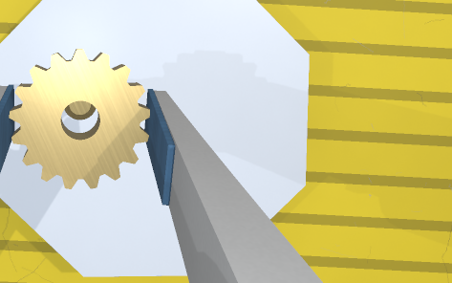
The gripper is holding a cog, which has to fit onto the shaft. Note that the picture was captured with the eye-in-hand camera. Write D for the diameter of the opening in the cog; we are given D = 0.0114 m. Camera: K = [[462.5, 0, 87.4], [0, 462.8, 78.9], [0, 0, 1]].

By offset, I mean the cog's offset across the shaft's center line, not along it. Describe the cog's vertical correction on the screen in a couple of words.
Move it up
